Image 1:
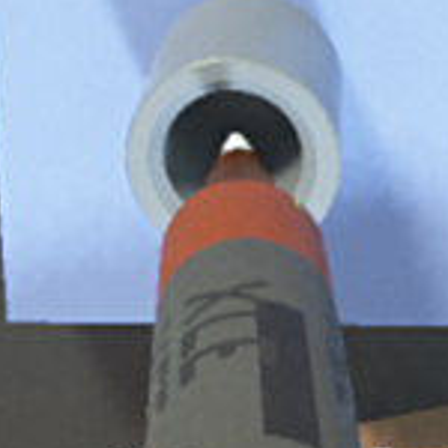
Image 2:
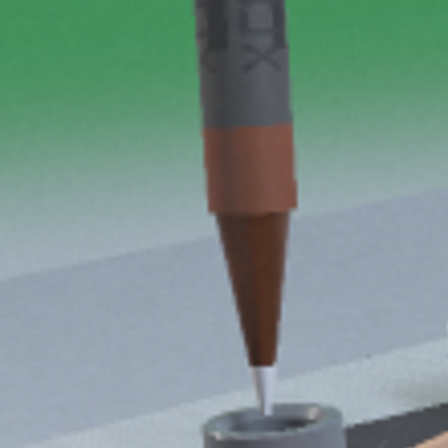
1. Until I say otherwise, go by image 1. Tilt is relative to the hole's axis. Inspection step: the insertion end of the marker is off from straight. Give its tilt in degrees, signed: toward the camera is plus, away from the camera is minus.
-4°
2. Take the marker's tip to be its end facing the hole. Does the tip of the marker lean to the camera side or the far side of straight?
It leans to the far side, by 4°.
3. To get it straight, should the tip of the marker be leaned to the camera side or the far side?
Lean it 4° to the camera side.
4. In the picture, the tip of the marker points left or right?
left
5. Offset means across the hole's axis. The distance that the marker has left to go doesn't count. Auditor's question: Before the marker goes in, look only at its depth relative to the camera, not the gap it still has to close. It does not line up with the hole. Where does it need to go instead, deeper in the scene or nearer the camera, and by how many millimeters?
Deeper in the scene, 2.9 mm
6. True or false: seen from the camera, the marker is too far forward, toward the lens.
True
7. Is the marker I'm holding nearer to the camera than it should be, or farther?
It's nearer than it should be.
